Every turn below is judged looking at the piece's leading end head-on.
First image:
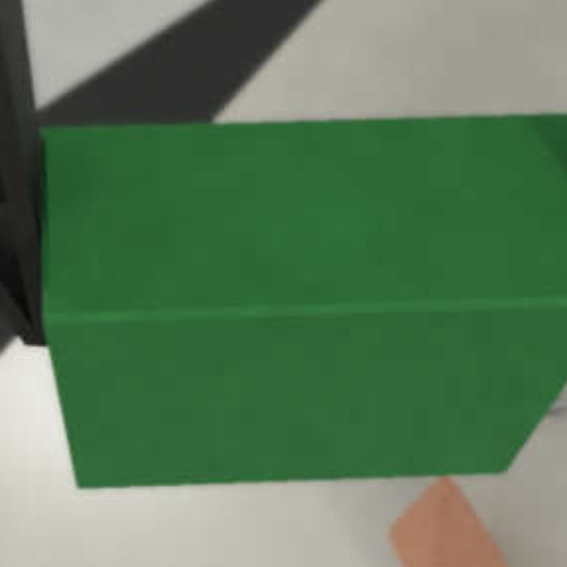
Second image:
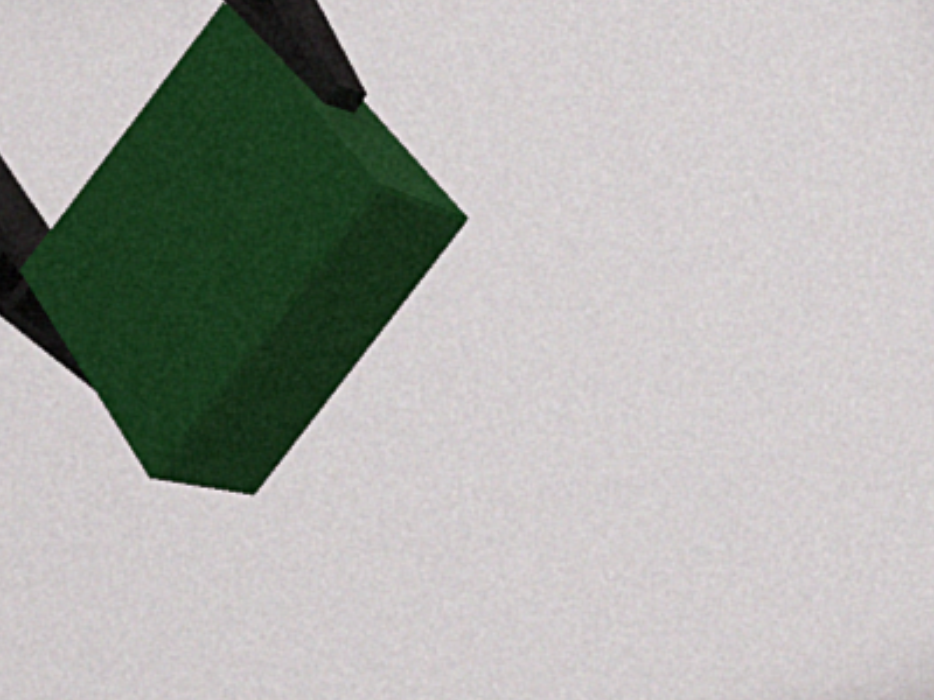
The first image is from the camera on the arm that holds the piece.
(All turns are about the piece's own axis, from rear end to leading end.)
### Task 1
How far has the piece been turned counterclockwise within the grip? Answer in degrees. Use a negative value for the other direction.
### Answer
-3

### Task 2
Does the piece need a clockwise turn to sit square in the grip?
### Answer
No

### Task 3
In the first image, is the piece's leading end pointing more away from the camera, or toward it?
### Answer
Away
